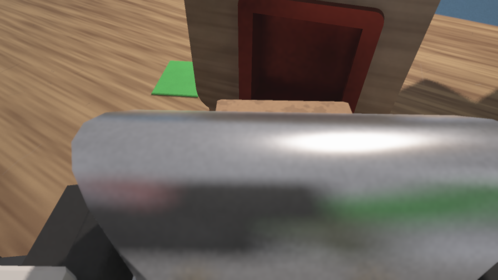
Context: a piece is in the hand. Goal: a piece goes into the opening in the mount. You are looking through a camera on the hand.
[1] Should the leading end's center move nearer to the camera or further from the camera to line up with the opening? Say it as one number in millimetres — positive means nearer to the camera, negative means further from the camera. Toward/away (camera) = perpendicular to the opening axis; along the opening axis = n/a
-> 7.2
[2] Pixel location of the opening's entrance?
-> [298, 69]
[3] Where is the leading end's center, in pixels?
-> [277, 143]
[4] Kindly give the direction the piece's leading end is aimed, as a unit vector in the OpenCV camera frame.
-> [0.01, -0.69, 0.72]
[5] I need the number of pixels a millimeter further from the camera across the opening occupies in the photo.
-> 3.0
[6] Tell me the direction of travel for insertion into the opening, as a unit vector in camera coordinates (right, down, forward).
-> [0.33, -0.65, 0.69]
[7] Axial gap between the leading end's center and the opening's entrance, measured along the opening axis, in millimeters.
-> 24.3 mm
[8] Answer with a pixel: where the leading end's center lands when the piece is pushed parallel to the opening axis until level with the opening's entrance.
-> [297, 91]
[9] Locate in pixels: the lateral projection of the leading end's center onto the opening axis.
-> [276, 119]
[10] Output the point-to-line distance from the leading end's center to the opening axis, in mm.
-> 7.6
